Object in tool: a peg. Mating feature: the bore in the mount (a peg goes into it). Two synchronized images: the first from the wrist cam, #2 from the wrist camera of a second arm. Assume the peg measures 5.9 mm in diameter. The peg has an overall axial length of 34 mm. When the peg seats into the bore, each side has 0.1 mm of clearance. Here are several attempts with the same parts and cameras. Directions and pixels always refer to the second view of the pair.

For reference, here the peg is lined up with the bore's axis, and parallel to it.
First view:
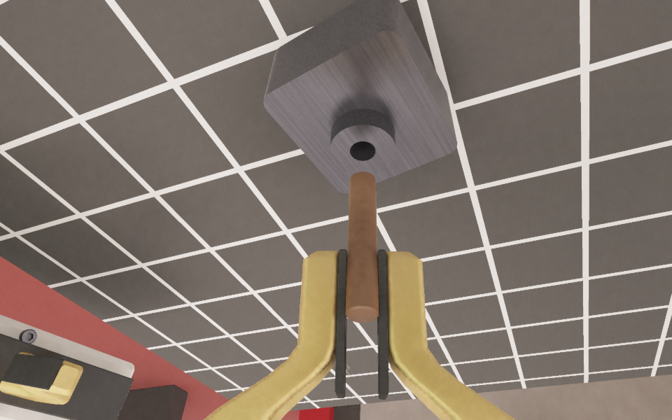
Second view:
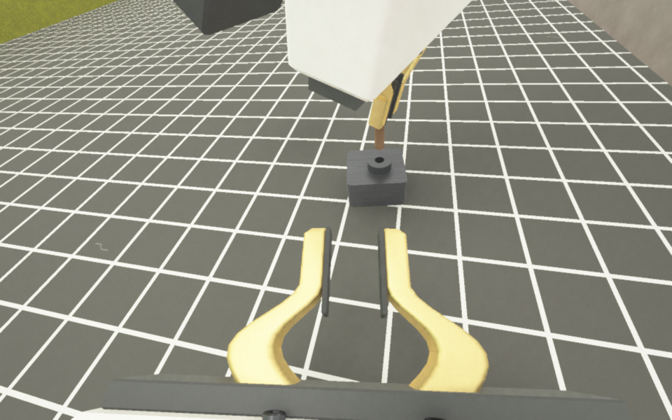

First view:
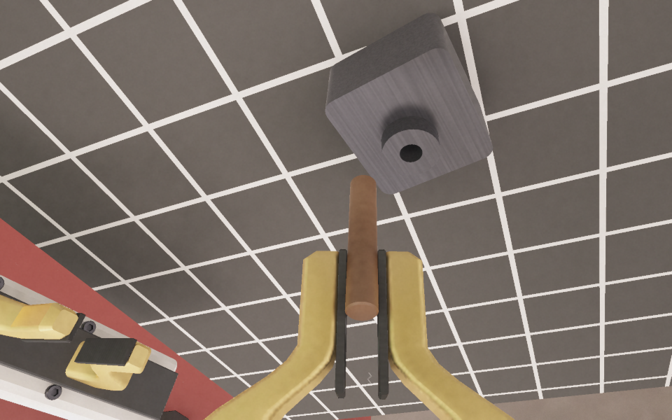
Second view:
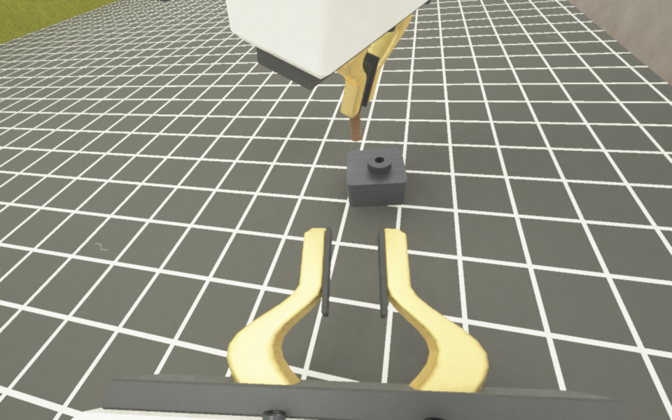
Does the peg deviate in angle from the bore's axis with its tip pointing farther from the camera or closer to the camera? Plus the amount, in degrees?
0°
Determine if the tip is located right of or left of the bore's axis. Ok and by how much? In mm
13 mm left

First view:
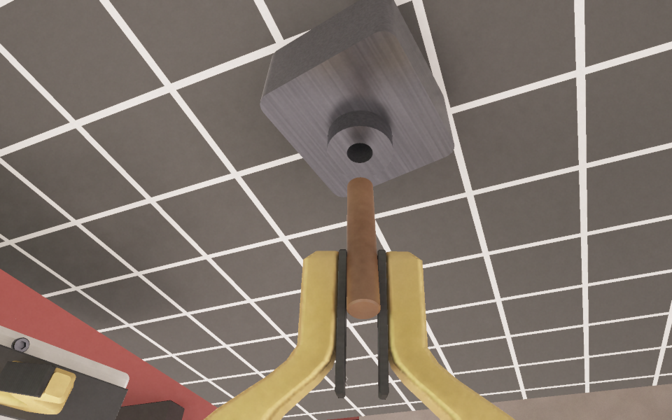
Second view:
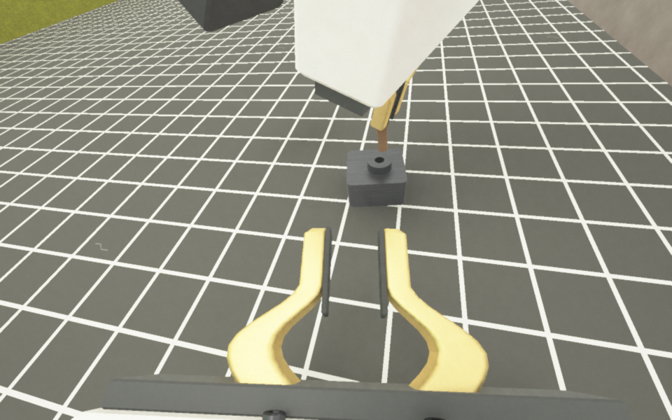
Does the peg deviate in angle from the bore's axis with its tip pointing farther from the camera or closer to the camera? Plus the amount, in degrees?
3° closer
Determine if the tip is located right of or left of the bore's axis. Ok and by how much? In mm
2 mm right

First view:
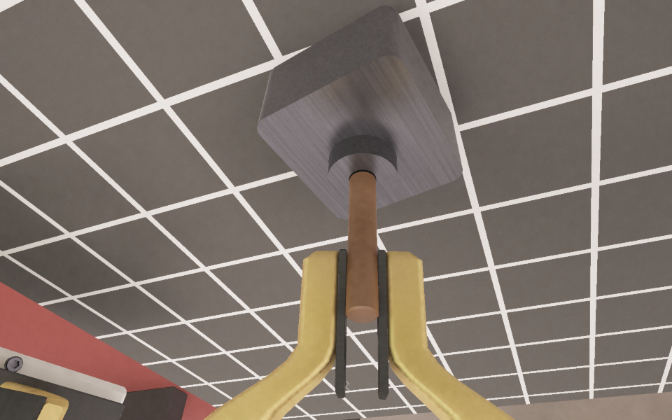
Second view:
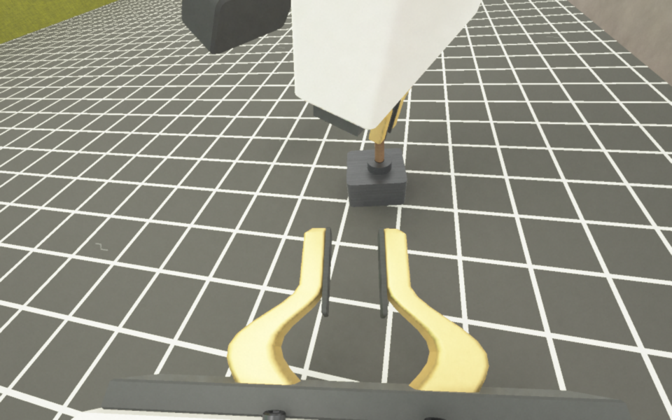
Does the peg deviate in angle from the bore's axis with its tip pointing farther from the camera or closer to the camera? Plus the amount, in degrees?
0°
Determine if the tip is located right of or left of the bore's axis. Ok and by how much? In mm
0 mm

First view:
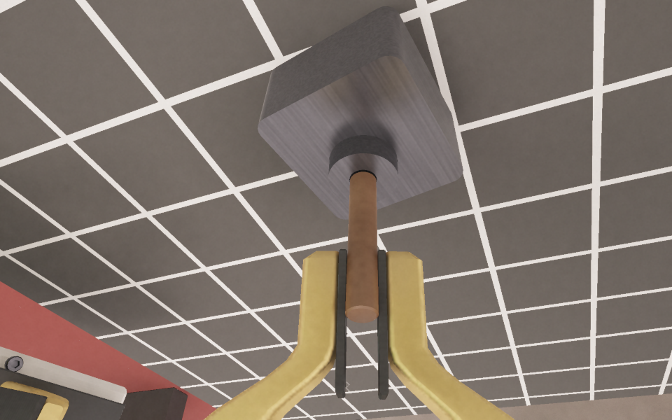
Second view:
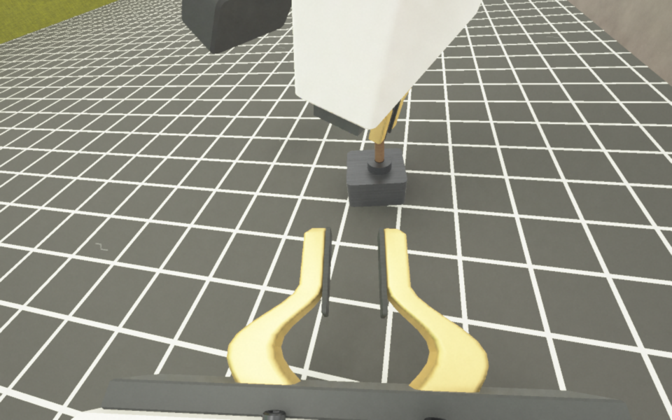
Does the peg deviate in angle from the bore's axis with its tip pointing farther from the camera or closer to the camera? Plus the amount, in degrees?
0°
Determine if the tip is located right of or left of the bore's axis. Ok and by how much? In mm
0 mm
